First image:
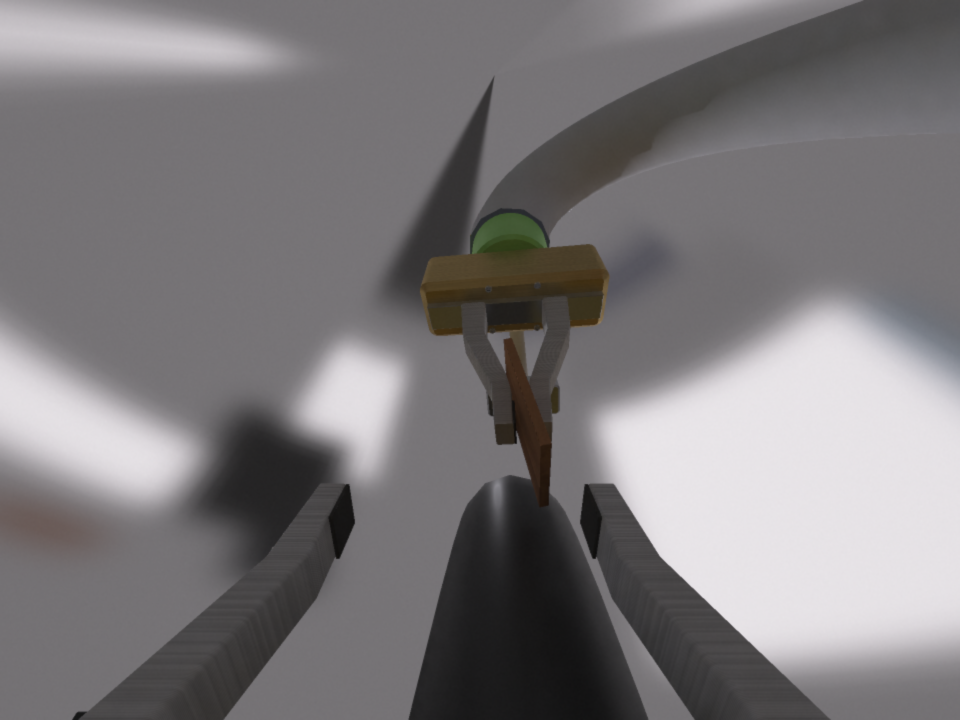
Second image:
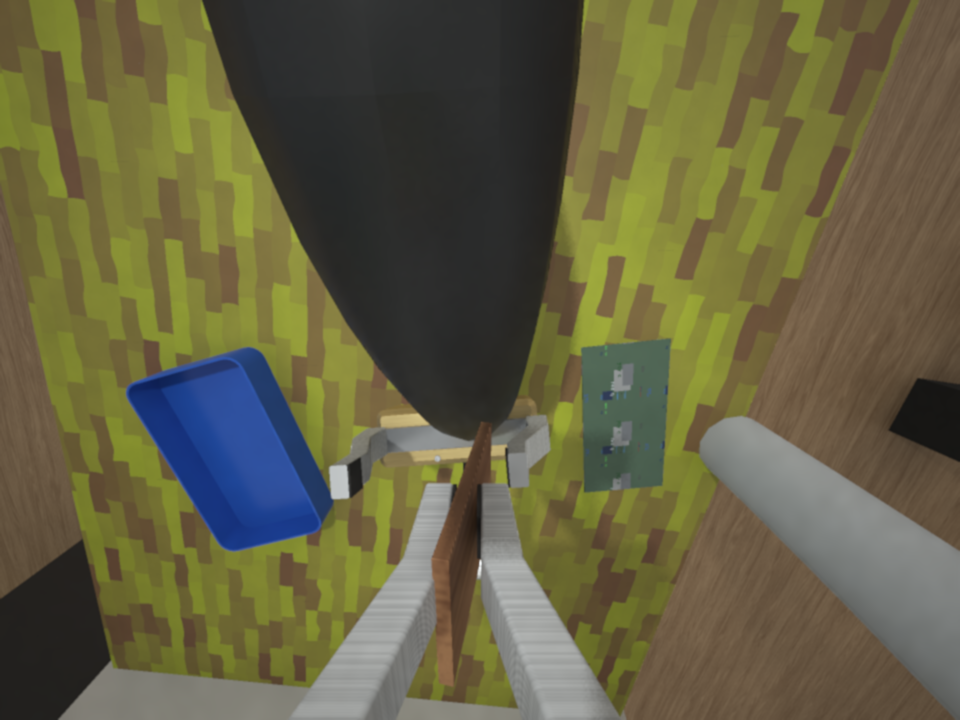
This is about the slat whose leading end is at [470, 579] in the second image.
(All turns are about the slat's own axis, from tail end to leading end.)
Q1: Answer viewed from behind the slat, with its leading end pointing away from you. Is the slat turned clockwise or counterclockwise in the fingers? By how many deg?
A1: Clockwise, 10.6 deg
